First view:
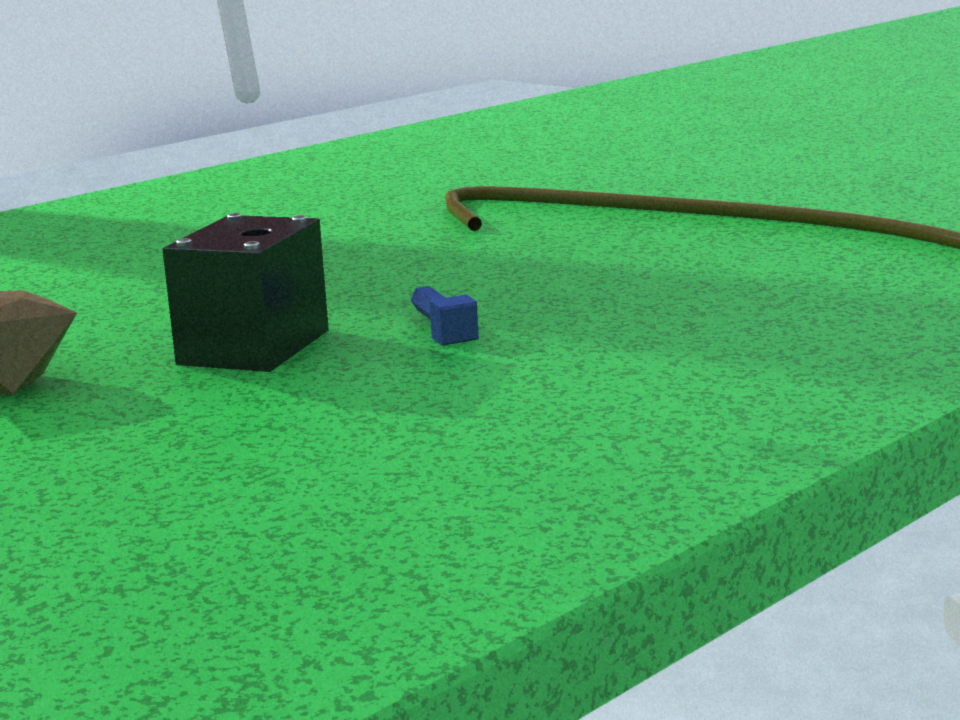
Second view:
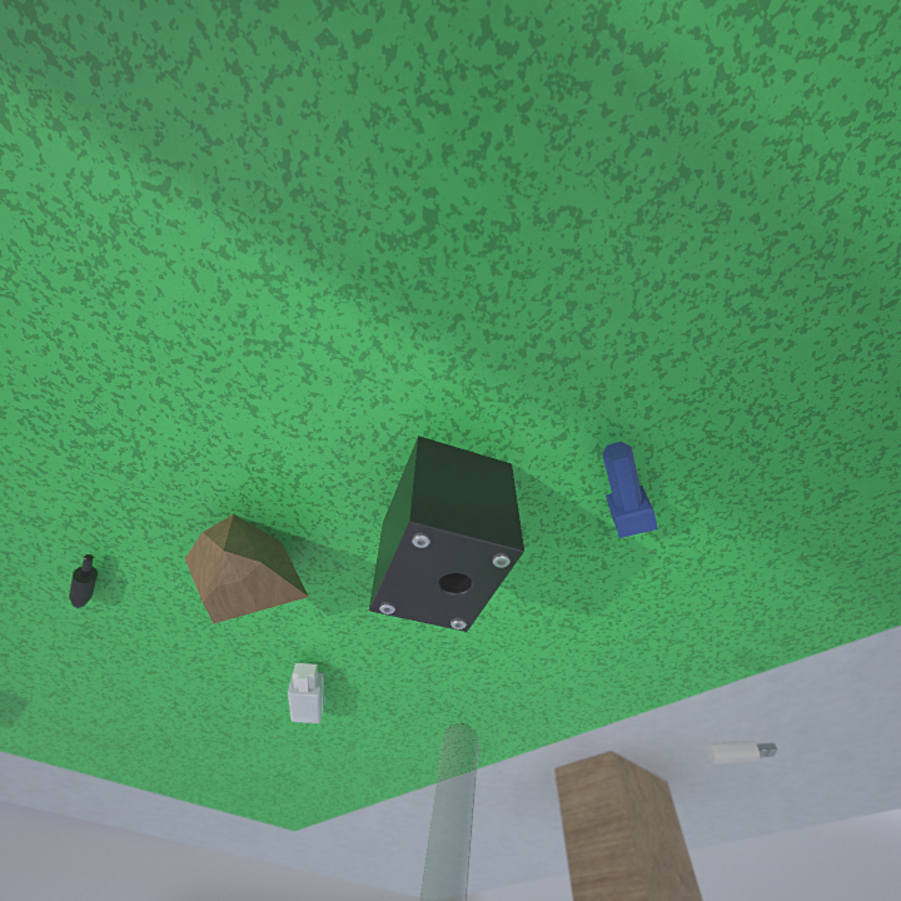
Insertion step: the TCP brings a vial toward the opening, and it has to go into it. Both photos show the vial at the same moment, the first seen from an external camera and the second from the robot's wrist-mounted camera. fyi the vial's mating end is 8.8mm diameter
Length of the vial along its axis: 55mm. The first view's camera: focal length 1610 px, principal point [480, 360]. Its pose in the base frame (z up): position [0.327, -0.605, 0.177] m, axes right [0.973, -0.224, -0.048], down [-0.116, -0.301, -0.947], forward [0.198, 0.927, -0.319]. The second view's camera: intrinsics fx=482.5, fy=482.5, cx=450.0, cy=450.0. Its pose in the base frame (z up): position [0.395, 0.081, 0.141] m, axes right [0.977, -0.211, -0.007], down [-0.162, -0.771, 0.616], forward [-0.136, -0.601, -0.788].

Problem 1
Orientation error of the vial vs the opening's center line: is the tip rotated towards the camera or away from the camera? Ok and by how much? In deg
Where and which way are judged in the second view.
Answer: 11° away

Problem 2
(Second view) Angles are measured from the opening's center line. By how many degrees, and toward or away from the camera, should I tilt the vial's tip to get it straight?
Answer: 11 degrees, toward the camera.

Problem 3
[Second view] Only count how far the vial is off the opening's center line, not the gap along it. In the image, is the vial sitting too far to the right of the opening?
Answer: Yes

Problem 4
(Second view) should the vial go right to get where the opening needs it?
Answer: no

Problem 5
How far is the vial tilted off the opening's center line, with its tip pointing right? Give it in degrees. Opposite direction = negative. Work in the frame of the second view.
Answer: 7

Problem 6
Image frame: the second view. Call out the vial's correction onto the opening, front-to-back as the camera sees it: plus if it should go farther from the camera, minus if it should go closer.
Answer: +3 mm
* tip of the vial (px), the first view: [249, 103]
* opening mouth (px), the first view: [255, 232]
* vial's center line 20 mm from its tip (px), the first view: [238, 44]
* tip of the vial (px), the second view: [462, 726]
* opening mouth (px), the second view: [455, 584]
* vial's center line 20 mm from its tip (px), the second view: [452, 815]
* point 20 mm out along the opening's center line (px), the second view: [455, 640]
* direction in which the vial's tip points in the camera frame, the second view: [0.13, -0.45, 0.88]
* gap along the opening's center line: 45 mm
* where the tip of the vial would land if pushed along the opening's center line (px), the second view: [460, 578]
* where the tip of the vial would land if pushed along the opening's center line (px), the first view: [261, 229]
